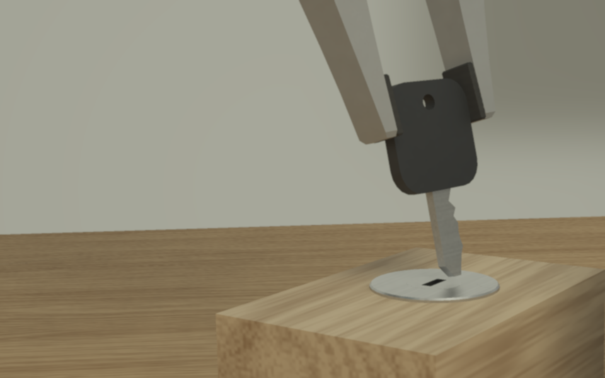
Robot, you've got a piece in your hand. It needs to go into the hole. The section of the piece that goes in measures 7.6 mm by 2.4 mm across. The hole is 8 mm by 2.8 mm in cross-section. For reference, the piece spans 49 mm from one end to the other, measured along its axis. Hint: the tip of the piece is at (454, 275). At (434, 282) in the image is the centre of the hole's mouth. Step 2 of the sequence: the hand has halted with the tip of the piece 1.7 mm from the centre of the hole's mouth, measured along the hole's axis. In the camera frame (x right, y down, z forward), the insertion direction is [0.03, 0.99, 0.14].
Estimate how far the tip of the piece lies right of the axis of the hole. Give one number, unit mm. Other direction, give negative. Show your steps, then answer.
Tip at (454, 275), hole at (434, 282)
Gap along the axis ≈ 1.7 mm
Pushed straight in, it lands at (454, 282)
Its miss has a component of 20.7 px right
Scale that way ≈ 4.09 px/mm
Offset = 20.7 / 4.09 = 5.1 mm
Final answer: 5.1
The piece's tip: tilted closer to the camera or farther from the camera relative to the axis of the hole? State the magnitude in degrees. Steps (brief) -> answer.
If it were straight, the piece would be seen about 77° from end-on
It's seen about 84° from end-on
Its back end leans 84 - 77 = 7° farther from the camera, so its tip points closer to the camera
Final answer: 7 degrees closer
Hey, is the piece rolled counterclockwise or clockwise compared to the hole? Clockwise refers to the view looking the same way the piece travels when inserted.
Clockwise
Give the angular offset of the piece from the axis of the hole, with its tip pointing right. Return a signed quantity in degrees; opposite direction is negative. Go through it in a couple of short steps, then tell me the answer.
Tip at (454, 275)
30 mm back along its center line: (433, 156)
If it were straight, that would be at (454, 154)
The difference has a component of 20.6 px left
At about 4.13 px/mm, that's 20.6 / 4.13 = 5.0 mm
Its back end leans asin(5.0 / 30) = 10° that way, so its tip points right
Final answer: 10
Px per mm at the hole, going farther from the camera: 0.9
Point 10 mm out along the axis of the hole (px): (433, 242)
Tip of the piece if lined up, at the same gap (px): (433, 275)
